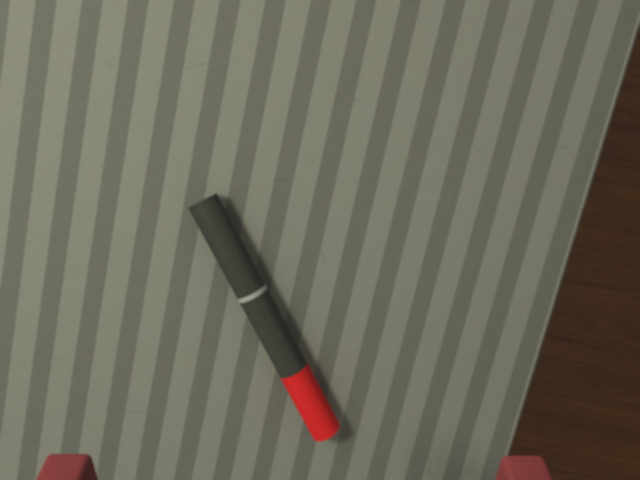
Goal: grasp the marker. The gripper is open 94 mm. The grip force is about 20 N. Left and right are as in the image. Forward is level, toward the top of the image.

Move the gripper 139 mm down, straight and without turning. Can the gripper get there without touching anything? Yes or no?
Yes
